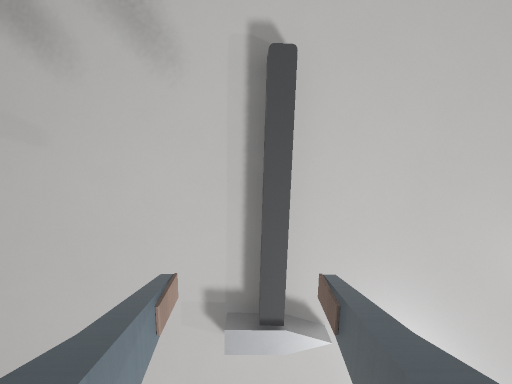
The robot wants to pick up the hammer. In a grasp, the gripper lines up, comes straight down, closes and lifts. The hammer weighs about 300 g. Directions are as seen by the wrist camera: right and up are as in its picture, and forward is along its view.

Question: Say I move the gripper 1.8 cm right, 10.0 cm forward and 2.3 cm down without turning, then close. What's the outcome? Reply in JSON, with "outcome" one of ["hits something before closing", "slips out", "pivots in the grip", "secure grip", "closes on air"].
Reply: {"outcome": "secure grip"}
